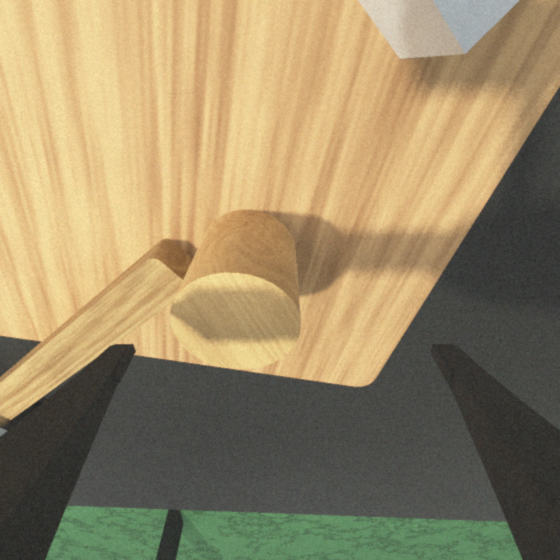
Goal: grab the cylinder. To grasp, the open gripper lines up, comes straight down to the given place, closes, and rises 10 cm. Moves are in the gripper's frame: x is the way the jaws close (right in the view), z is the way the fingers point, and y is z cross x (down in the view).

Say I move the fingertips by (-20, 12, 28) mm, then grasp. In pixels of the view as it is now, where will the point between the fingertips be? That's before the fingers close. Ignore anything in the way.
(238, 320)

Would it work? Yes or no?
Yes
